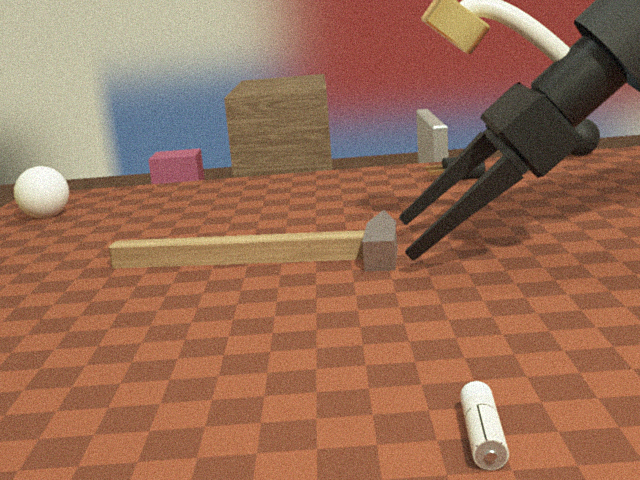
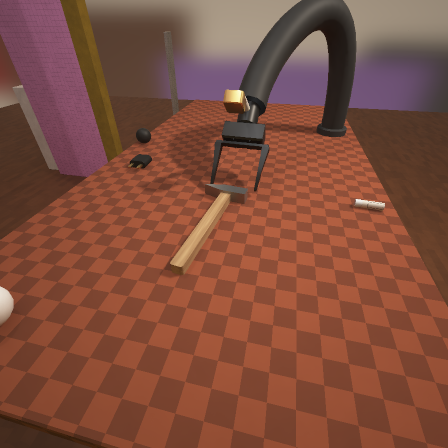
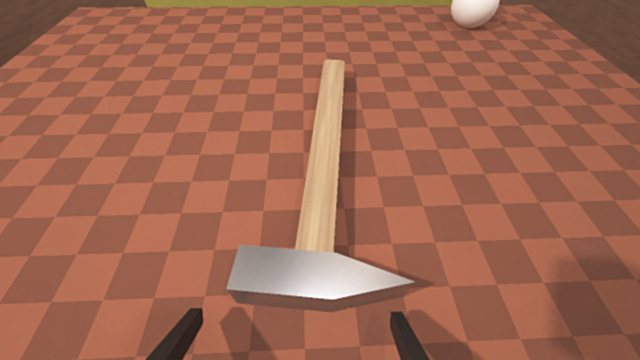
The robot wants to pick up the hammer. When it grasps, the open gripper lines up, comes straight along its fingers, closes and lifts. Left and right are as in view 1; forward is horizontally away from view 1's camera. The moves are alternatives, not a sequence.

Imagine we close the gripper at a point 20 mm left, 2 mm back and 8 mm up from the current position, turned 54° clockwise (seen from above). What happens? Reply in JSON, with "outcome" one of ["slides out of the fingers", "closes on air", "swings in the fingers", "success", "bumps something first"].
{"outcome": "slides out of the fingers"}

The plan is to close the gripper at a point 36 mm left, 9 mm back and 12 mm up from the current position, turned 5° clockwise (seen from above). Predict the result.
The fingers miss it, and close on air.

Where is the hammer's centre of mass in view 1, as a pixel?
(361, 242)

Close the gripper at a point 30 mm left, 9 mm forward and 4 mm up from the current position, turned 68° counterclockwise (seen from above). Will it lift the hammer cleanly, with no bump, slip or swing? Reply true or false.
true

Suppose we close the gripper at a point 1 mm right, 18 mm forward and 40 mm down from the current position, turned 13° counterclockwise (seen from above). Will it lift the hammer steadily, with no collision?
No
